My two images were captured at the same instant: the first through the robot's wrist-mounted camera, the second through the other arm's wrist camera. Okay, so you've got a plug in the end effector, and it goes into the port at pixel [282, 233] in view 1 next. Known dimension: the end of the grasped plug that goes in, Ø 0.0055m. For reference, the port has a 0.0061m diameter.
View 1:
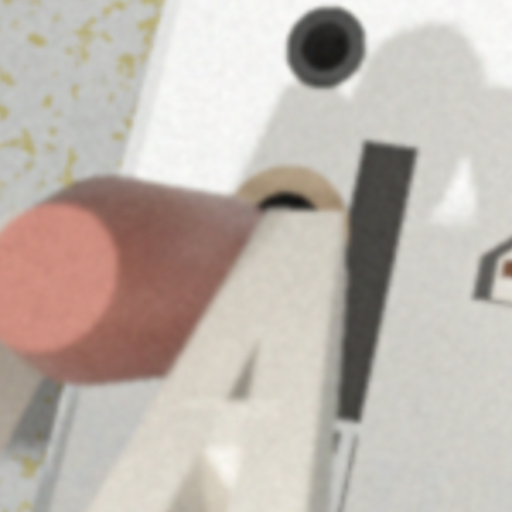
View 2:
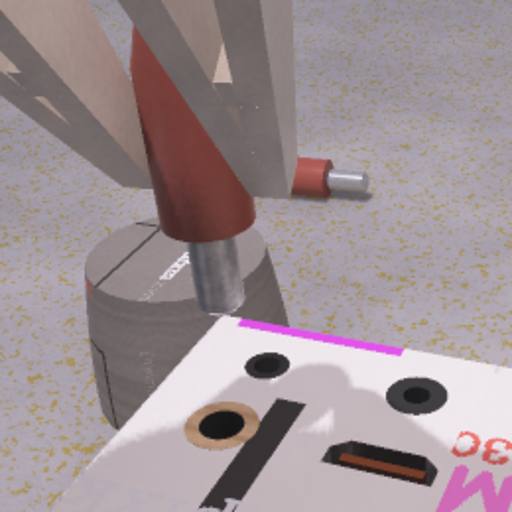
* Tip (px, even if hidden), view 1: (254, 283)
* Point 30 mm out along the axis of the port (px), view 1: (152, 218)
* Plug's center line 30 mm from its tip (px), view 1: (83, 278)
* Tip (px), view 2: (221, 306)
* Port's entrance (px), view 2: (221, 425)
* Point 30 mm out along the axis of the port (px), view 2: (187, 220)
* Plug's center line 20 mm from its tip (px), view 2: (195, 139)
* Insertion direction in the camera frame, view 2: [0.04, 0.79, 0.61]
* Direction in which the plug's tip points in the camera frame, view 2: [0.04, 0.79, 0.61]
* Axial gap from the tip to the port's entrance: 21.2 mm
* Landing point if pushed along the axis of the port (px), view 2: (242, 446)
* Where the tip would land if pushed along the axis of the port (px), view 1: (332, 284)

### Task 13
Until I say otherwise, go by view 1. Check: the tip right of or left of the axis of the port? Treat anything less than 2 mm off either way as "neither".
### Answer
Right

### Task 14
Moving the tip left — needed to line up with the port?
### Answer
Yes

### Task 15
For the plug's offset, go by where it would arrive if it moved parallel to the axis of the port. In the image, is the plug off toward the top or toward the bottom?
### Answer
Bottom

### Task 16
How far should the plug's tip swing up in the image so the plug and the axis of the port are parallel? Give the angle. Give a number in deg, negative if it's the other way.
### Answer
0

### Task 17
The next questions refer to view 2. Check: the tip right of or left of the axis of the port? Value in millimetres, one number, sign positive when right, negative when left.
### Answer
2.3

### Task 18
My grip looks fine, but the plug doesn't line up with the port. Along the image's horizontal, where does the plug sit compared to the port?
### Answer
To the right of it.

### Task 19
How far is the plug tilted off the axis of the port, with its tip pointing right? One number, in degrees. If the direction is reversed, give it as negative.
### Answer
0

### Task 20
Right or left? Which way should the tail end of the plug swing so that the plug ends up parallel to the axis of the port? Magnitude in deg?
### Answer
0°
